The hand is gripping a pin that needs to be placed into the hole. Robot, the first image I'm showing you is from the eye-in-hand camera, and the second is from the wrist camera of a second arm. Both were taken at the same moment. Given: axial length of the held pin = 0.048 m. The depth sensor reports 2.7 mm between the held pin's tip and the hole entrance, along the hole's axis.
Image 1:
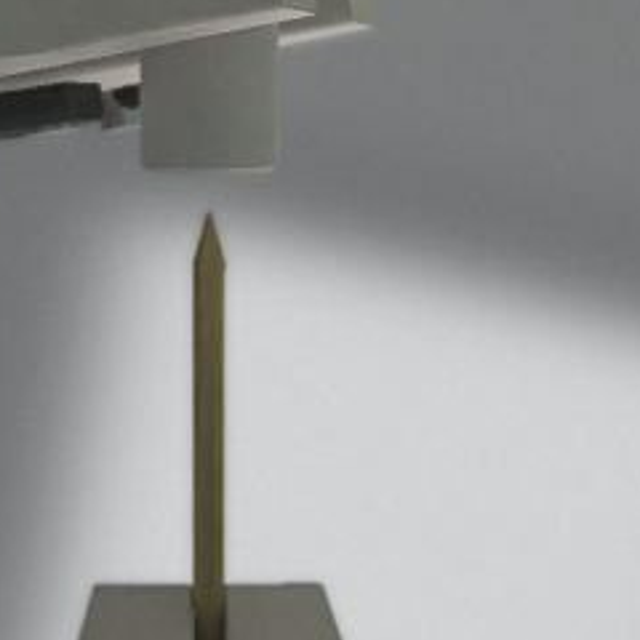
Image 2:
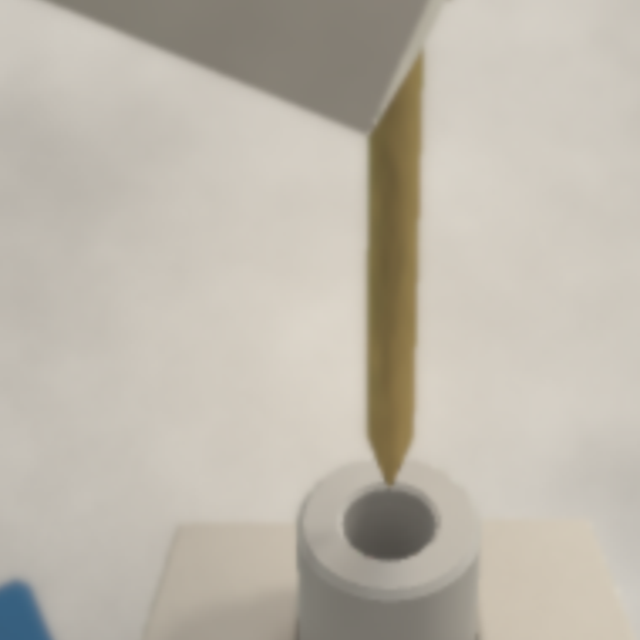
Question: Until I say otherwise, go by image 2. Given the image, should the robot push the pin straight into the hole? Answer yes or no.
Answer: Yes. It's lined up and straight, so push it straight in.
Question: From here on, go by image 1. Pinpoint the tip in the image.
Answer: (209, 210)
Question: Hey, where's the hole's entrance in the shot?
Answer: (209, 171)
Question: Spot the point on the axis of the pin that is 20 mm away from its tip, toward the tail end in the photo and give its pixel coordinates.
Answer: (208, 489)
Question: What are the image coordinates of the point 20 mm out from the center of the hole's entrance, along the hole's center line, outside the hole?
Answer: (208, 452)
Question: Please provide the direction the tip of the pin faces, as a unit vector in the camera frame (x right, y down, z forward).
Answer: [0.00, -0.99, -0.16]
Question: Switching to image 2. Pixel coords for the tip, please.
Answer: (389, 484)
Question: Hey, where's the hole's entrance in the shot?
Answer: (389, 520)
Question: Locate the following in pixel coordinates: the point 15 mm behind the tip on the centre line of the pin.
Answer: (392, 253)
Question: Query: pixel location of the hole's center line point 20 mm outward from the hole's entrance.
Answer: (393, 213)
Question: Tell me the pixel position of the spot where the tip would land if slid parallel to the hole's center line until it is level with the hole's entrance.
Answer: (389, 520)
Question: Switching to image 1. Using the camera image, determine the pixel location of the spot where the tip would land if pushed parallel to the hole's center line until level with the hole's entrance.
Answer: (209, 171)
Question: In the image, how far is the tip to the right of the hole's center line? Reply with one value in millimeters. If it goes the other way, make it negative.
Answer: 0.0
